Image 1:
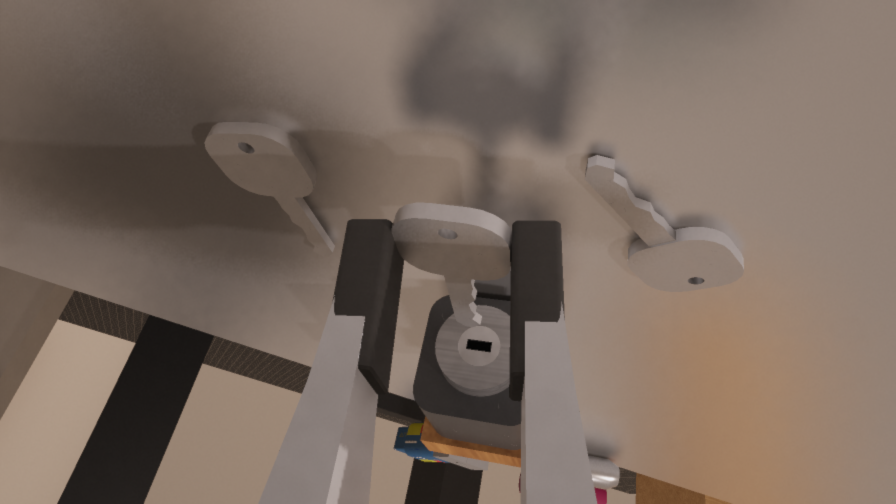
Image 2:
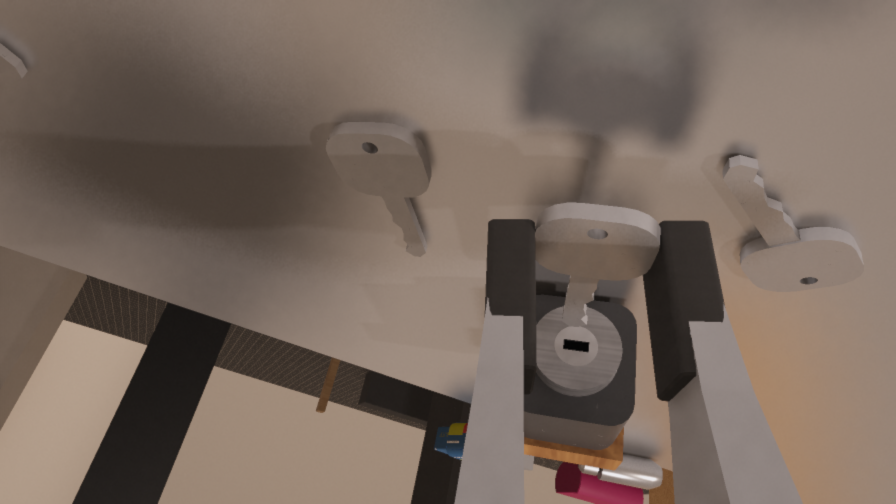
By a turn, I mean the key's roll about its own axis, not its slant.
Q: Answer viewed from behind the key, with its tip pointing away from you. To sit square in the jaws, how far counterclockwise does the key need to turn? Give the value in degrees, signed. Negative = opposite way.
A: 8.2
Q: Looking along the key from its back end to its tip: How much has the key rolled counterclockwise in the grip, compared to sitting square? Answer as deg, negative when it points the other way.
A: -8.2
